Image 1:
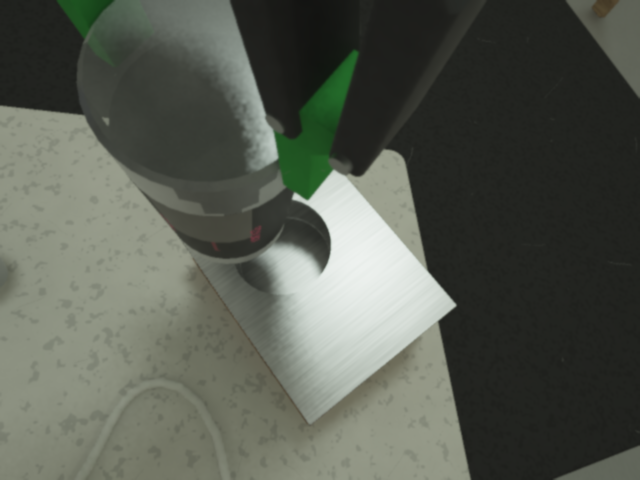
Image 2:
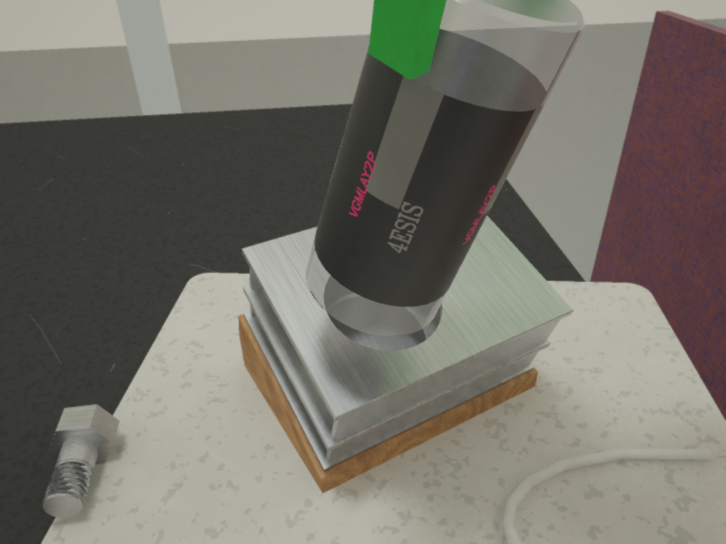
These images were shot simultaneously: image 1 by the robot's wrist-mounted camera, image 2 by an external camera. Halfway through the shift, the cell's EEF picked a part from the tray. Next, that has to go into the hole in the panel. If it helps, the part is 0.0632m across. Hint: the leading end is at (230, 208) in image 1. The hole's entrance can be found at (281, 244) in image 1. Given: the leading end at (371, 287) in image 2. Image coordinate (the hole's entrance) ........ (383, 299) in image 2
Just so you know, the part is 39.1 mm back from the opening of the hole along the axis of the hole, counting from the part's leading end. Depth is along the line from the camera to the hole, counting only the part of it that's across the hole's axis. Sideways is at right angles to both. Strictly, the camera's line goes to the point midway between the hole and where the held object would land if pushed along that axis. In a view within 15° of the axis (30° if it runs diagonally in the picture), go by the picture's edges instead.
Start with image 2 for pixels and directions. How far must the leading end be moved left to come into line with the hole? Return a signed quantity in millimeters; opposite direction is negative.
-7
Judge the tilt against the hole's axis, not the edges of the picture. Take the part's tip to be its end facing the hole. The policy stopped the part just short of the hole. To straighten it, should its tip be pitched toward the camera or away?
Its tip should be pitched away from the camera.
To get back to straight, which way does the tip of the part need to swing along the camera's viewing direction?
Away from the camera
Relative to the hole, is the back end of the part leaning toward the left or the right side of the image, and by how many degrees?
Toward the right side, 6 degrees
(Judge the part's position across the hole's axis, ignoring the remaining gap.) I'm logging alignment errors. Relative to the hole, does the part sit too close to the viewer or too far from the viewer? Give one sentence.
It sits too close to the viewer.
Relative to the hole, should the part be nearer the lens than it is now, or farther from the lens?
Farther
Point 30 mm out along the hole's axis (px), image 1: (276, 229)
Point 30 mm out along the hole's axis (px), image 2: (393, 263)
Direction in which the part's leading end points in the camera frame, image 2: [-0.27, 0.72, 0.64]
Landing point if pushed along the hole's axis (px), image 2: (360, 334)
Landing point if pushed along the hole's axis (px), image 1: (242, 231)
